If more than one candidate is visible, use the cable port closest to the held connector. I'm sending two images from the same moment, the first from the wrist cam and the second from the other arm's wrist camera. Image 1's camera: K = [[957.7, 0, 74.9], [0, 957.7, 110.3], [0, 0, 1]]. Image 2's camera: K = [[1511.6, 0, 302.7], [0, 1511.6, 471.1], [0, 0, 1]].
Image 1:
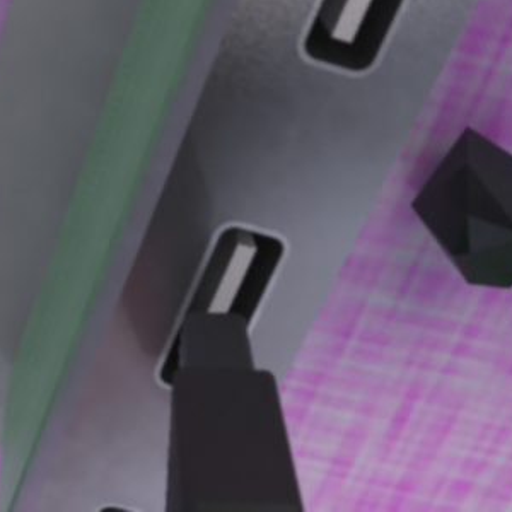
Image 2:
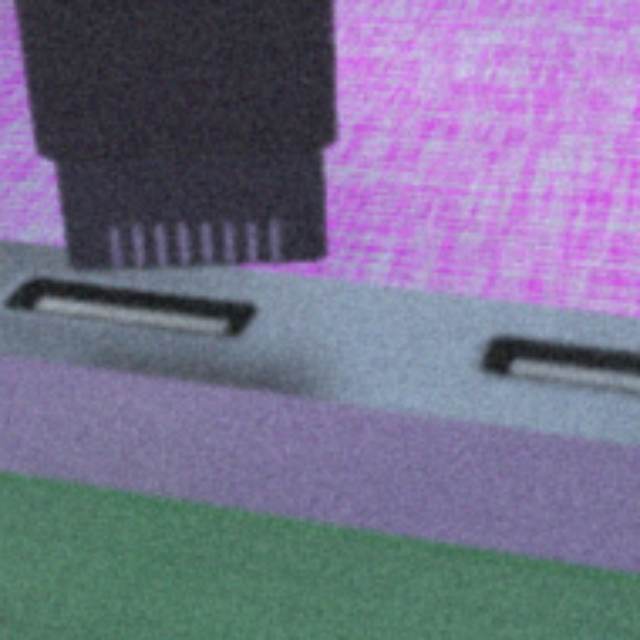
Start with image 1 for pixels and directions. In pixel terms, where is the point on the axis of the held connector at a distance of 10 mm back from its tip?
[216, 462]
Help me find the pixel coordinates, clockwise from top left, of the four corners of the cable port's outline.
[224, 223], [288, 240], [214, 396], [155, 381]
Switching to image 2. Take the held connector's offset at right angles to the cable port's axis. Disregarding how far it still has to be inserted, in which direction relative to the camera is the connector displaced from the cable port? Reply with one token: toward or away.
toward
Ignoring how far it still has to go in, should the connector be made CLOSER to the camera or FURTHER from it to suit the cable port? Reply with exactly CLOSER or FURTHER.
FURTHER
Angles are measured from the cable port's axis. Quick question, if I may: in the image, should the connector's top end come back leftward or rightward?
It should come back 2° rightward.
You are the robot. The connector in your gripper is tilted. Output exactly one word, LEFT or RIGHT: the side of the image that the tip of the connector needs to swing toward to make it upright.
LEFT
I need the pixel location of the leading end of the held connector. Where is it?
[199, 250]
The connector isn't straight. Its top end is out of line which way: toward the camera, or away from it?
toward
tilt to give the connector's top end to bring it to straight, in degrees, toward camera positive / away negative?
-2°
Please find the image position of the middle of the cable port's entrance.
[129, 306]
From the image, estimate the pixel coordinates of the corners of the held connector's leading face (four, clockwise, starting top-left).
[75, 238], [326, 228], [328, 263], [66, 273]
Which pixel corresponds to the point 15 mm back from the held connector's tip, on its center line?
[184, 76]
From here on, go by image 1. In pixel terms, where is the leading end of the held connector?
[208, 395]
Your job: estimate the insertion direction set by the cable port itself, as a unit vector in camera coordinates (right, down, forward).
[0.01, -0.42, 0.91]
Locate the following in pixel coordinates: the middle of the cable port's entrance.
[219, 313]
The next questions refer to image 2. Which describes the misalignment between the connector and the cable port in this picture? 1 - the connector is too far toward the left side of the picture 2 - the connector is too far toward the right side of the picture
2
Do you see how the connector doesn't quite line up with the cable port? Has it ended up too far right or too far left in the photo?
It's ended up too far right.
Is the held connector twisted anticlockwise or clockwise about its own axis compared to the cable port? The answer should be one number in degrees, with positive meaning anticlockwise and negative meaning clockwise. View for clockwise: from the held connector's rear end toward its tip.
17
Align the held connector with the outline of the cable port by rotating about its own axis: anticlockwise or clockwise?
Clockwise
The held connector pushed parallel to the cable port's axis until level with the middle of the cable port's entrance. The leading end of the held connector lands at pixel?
[201, 314]
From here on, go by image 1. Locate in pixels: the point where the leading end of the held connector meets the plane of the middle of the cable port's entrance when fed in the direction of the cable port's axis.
[202, 359]
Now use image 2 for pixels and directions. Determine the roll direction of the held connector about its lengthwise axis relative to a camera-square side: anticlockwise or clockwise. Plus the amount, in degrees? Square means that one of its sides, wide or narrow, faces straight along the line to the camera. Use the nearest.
5° clockwise
